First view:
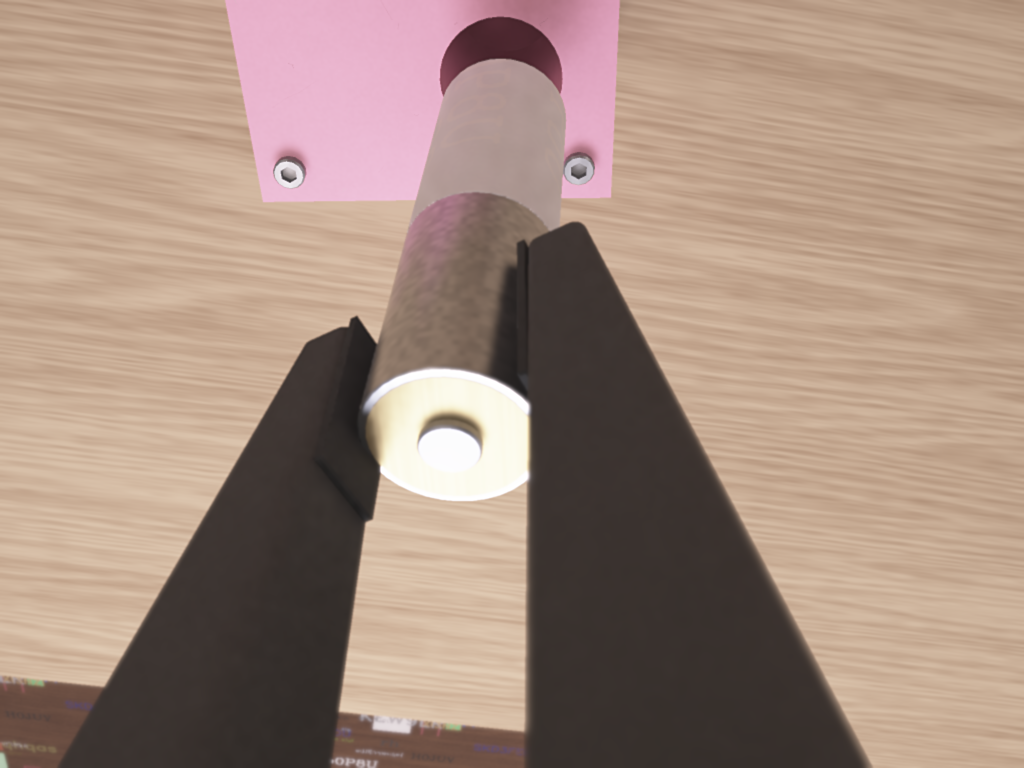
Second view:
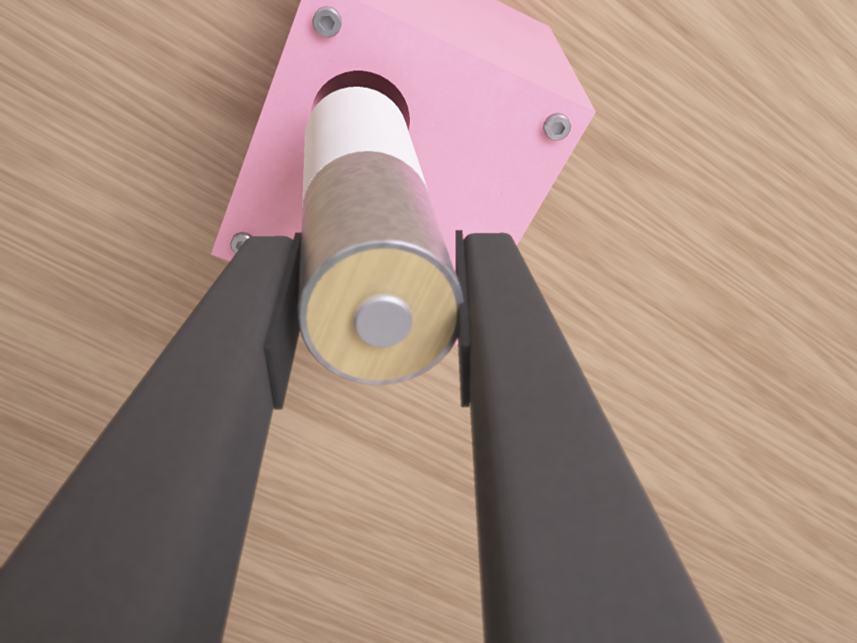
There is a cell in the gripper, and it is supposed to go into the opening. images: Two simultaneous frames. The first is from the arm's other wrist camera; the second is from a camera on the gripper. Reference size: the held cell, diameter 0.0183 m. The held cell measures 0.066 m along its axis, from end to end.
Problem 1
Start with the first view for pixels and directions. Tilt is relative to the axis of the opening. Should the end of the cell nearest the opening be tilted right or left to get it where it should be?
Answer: left
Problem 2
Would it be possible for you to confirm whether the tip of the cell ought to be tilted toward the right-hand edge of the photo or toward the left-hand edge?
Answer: It ought to be tilted toward the left-hand edge.
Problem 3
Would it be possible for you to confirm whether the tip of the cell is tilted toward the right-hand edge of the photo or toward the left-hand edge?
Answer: It is tilted toward the right-hand edge.
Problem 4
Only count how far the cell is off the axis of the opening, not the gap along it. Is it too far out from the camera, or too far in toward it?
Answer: Too far out from the camera, 1.2 mm.
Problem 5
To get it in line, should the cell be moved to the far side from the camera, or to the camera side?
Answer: To the camera side, 1.2 mm.
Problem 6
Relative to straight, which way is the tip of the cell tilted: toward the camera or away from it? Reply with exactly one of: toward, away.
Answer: toward
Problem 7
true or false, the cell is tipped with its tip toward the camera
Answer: true
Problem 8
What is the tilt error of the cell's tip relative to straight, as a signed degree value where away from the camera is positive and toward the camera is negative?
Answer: -7°
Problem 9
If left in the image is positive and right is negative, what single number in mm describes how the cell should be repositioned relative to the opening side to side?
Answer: +0.7 mm
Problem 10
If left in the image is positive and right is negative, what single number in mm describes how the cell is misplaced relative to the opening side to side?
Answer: -0.7 mm
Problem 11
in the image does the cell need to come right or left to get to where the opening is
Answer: left
